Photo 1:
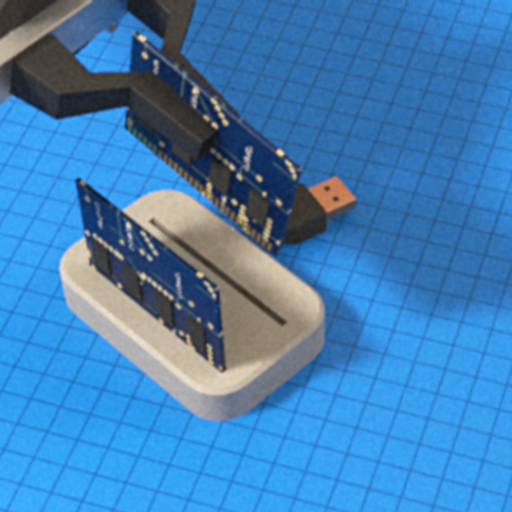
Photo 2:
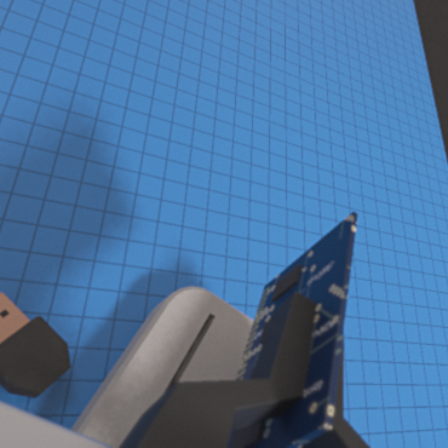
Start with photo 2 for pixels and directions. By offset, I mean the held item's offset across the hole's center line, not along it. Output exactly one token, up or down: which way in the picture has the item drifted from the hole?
down
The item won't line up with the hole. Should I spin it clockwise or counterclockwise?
Spin it 4° clockwise.
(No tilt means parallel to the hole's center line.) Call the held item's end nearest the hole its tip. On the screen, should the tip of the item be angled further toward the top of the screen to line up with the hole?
Yes
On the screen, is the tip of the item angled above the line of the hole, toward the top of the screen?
No
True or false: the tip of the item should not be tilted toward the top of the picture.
False
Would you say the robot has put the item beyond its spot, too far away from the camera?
Yes
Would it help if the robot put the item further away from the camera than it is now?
No
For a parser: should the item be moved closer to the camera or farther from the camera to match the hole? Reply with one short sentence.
It should be moved closer to the camera.
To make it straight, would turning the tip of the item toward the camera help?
No
